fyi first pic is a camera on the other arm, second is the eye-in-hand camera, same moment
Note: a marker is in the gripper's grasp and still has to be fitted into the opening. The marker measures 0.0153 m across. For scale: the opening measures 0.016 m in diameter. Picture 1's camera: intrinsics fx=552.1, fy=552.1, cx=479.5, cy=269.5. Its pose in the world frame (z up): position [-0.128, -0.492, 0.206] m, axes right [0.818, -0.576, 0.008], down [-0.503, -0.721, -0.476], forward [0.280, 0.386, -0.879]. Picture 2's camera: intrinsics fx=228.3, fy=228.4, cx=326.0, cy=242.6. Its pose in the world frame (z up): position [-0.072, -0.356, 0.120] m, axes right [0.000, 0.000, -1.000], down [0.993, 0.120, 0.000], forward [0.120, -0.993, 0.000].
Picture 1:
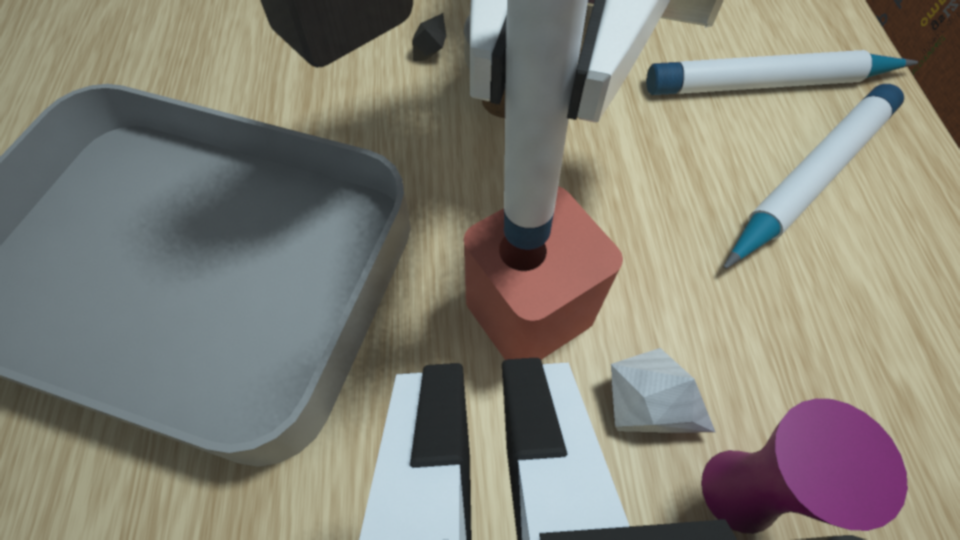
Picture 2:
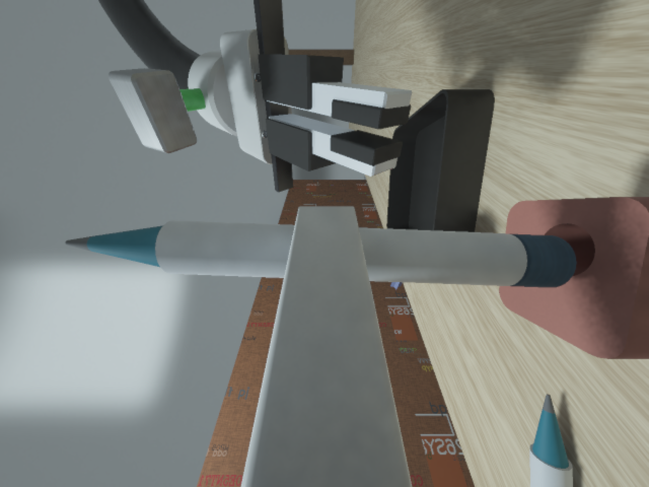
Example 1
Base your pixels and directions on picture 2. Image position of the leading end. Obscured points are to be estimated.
[550, 261]
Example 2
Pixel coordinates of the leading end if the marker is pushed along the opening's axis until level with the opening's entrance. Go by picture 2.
[571, 261]
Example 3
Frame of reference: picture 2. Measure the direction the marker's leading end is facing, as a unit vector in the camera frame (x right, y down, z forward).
[1.00, 0.04, 0.01]
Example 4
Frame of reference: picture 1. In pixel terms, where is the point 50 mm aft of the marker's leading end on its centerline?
[536, 123]
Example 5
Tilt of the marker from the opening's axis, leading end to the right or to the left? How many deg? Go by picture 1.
Right, 2°
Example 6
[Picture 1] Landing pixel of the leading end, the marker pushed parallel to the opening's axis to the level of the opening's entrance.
[525, 240]
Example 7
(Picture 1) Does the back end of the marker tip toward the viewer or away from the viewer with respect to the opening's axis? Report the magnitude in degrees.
Toward, 1°
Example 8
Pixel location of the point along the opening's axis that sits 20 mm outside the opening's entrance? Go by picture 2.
[498, 249]
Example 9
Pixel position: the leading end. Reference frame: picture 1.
[527, 230]
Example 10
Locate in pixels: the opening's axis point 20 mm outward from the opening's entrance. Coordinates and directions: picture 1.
[527, 216]
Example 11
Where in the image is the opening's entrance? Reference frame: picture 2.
[564, 249]
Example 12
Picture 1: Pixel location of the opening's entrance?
[522, 250]
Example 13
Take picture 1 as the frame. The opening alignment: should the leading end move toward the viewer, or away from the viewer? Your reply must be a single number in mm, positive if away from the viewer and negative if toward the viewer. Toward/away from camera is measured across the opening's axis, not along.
-4.0
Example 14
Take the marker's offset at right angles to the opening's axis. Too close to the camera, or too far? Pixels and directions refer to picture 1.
Too far.
